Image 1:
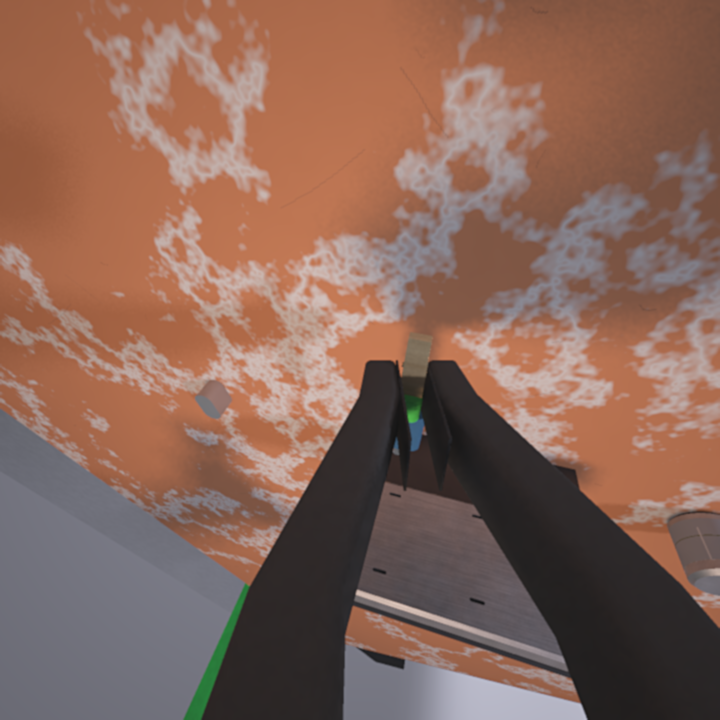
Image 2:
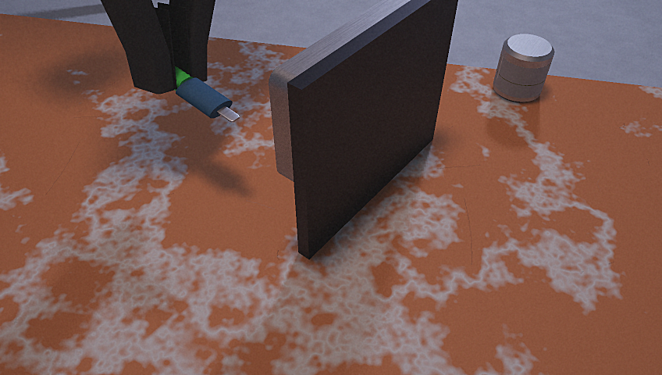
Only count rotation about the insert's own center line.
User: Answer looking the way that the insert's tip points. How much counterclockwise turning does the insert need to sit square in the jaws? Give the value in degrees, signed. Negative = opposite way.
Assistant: 16
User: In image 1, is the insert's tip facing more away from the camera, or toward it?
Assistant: Away
